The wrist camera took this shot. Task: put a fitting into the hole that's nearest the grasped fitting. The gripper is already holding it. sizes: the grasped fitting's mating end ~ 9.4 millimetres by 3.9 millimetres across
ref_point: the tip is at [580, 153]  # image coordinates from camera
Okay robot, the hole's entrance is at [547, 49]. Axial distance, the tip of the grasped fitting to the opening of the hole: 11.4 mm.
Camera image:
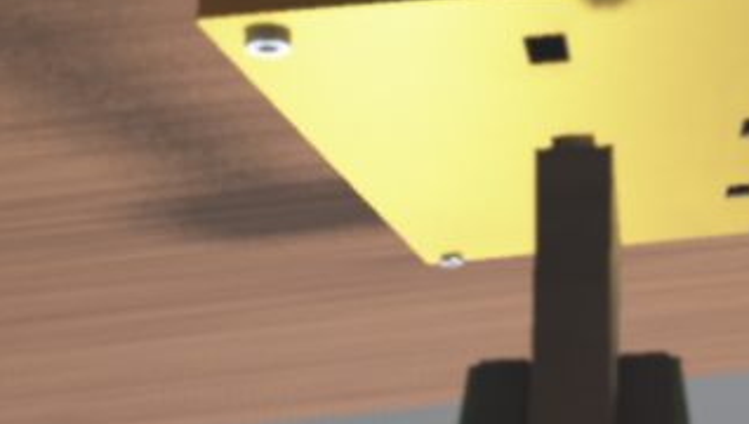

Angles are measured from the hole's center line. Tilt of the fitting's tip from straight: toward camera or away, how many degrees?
Away, 18.0°
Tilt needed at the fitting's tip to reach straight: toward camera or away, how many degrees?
Toward, 18.0°
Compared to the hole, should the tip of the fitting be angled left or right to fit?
Left.
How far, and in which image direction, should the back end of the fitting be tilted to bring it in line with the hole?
3.9° to the right
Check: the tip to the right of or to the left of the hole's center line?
right
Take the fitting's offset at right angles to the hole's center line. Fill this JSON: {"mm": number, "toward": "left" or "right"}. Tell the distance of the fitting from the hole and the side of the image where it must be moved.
{"mm": 3.1, "toward": "left"}
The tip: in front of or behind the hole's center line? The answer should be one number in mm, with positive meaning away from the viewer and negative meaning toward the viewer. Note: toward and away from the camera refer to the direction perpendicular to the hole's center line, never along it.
3.6
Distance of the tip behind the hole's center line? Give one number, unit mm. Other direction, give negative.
3.6
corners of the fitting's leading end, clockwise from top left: [562, 133], [594, 132], [598, 172], [568, 174]
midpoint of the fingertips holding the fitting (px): [578, 384]
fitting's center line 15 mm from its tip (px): [579, 276]
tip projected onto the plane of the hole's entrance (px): [574, 58]
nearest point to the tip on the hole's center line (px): [552, 147]
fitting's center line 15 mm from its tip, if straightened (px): [589, 290]
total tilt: 18.4°
